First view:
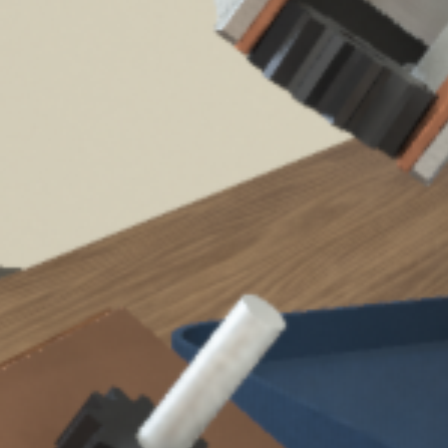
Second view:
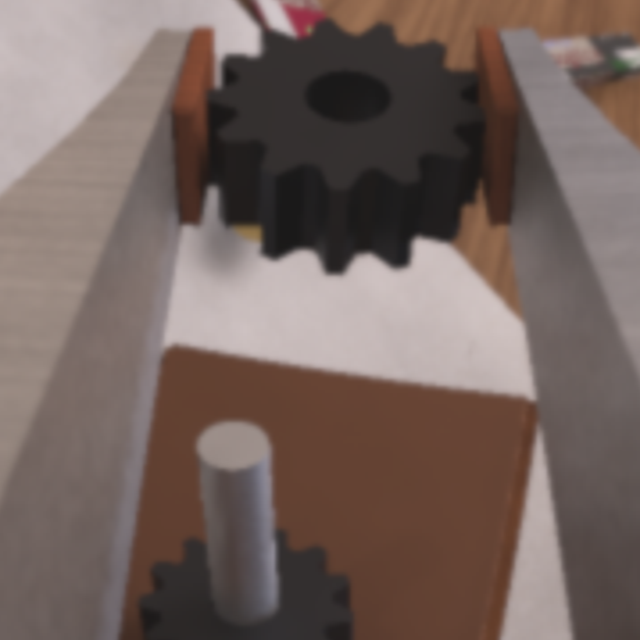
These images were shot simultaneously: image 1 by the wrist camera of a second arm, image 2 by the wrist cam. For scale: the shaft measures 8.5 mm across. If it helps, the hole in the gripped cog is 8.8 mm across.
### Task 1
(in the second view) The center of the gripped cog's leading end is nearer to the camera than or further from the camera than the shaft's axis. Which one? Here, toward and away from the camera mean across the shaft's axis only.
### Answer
Further

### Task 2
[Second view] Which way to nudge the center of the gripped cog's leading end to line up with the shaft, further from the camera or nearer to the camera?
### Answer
Nearer

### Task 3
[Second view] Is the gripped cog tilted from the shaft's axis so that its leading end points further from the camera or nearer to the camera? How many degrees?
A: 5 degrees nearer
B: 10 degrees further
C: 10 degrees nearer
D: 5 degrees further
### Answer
B

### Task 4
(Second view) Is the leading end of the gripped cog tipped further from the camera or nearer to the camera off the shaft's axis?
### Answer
Further

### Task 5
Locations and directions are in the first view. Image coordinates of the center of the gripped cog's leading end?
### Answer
(321, 106)

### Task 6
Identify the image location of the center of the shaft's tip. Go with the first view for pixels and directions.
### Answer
(263, 311)

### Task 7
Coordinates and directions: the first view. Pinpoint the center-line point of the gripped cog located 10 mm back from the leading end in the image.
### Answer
(357, 53)

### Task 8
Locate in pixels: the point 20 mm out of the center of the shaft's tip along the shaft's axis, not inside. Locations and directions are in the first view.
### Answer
(336, 218)

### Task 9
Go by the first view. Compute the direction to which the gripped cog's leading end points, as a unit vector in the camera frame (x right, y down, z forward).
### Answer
[-0.55, 0.83, 0.10]

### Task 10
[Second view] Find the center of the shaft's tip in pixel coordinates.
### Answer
(233, 445)

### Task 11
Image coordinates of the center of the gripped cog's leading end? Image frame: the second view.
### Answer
(342, 180)

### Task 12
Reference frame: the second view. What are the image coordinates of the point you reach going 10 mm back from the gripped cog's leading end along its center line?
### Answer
(347, 106)

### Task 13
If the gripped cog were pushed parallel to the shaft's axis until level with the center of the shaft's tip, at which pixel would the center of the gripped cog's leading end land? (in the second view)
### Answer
(343, 420)

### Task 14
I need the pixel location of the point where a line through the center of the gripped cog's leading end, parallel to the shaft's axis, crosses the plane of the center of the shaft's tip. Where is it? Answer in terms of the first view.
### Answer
(194, 274)
